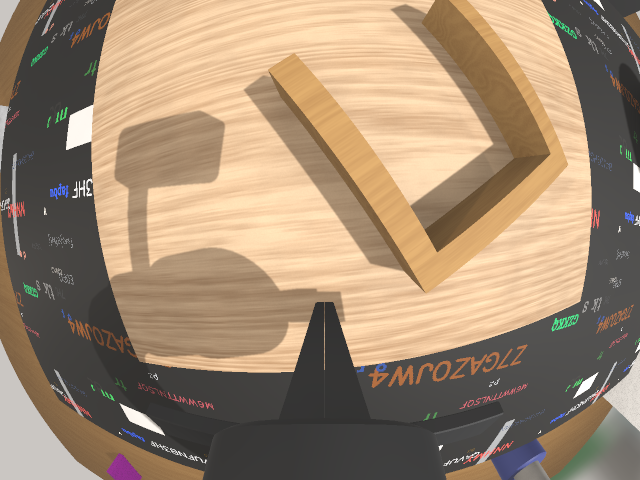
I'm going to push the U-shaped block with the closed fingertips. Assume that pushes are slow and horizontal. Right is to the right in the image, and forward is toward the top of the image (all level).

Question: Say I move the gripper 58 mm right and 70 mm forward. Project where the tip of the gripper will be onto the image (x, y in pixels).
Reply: (436, 172)

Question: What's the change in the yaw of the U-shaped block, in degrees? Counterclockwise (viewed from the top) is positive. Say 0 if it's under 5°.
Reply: 0

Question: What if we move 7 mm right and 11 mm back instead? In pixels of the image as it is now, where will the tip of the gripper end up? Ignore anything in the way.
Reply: (337, 321)

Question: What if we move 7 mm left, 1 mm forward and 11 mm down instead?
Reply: (311, 294)
